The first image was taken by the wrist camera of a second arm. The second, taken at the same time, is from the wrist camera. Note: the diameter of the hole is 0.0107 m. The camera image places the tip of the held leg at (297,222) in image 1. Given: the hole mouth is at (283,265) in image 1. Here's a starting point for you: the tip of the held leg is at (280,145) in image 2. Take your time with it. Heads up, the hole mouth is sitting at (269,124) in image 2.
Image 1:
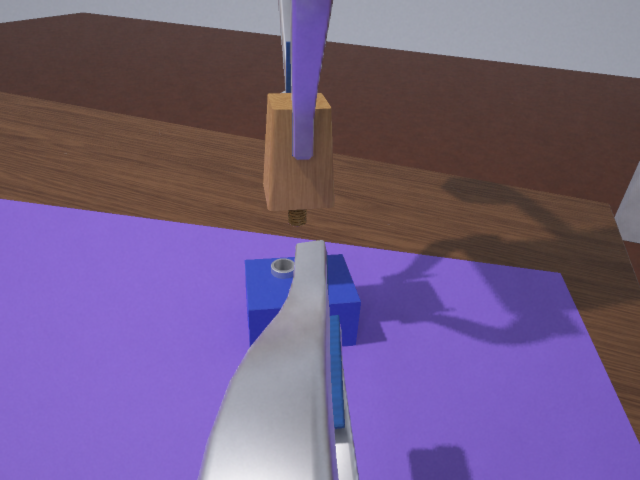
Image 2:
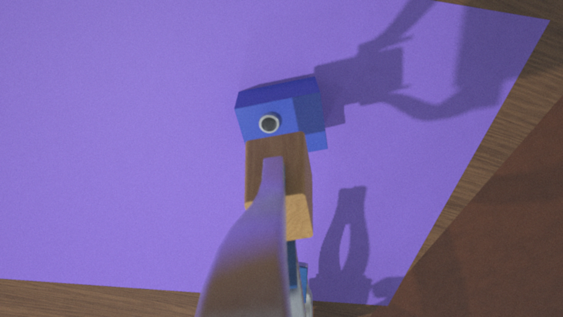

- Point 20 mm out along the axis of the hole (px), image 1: (283,234)
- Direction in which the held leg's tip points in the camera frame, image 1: [-0.03, 0.85, 0.53]
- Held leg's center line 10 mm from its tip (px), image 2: (280,154)
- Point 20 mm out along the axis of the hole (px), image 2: (268,139)
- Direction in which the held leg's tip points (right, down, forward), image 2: [0.00, -0.54, 0.84]
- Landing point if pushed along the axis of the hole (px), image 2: (279,124)
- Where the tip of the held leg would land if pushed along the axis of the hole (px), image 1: (296,265)
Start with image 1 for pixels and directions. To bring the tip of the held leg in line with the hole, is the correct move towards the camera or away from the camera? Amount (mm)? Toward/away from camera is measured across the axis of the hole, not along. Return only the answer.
0.7 mm away
